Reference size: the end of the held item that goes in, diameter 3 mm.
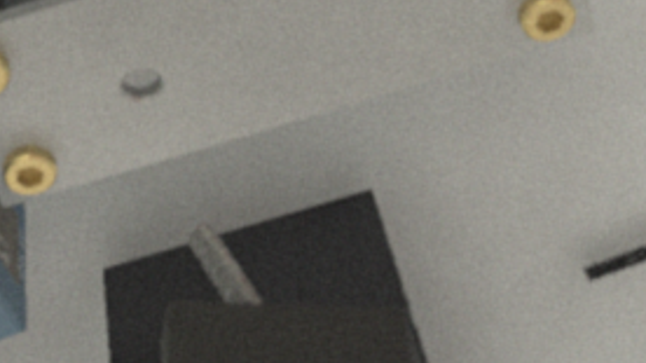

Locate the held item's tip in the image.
[200, 235]
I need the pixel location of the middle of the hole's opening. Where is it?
[141, 85]
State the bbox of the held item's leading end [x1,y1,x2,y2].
[187, 223, 213, 247]
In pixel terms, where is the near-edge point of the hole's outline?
[139, 71]
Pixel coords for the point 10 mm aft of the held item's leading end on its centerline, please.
[236, 290]
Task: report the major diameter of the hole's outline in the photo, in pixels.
37
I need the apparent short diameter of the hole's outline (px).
28
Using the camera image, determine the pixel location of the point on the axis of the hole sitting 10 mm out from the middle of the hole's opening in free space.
[148, 141]
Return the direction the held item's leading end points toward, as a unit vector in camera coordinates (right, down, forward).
[-0.33, -0.31, 0.89]
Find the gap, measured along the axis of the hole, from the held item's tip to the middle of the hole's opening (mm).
28
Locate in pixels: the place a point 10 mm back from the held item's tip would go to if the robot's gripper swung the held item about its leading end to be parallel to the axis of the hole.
[212, 309]
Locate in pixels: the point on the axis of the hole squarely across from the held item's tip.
[162, 256]
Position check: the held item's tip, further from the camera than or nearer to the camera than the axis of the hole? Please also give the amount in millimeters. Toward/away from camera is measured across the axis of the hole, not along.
2 mm nearer
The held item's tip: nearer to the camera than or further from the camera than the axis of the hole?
nearer
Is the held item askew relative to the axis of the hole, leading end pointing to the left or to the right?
left
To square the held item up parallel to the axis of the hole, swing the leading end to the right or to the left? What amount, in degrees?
15° right
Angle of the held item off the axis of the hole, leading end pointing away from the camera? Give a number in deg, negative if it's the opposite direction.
+10
